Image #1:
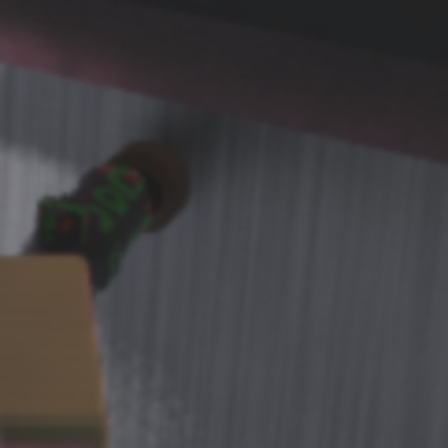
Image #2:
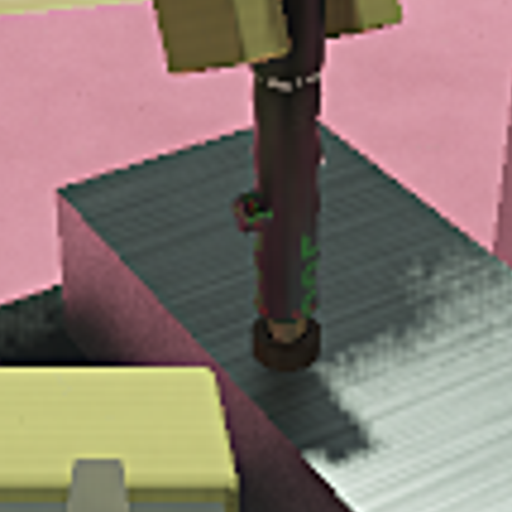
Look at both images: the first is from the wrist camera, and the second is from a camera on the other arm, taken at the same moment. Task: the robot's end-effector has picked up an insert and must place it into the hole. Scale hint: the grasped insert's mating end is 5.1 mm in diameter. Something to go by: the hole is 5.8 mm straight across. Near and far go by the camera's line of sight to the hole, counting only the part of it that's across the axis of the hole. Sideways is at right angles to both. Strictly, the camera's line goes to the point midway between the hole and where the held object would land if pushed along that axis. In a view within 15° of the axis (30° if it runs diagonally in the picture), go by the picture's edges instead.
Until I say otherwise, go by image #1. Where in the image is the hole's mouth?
(138, 192)
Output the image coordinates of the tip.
(128, 185)
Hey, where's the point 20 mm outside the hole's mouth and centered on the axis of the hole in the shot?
(64, 262)
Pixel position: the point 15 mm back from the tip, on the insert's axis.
(82, 240)
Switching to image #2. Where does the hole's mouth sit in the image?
(286, 329)
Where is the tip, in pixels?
(286, 334)
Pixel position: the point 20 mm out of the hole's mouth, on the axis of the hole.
(289, 215)
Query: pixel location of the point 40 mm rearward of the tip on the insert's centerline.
(286, 81)
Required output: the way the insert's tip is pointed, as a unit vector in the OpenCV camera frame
[0.06, 0.86, 0.51]
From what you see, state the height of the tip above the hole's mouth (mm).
0.2 mm
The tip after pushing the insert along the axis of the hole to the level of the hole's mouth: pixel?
(286, 335)
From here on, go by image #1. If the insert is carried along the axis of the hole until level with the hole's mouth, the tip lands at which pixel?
(129, 184)
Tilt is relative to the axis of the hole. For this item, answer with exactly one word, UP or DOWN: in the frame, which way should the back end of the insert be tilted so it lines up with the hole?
UP
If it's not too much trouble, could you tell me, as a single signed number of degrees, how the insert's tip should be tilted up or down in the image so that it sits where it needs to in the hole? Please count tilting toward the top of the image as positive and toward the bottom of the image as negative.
-4°
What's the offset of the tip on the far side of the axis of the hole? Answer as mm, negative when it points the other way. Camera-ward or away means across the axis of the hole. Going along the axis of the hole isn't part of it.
0.1
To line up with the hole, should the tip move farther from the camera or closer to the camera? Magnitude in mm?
closer, 0.1 mm
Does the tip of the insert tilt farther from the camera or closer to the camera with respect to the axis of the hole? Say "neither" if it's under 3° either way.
neither
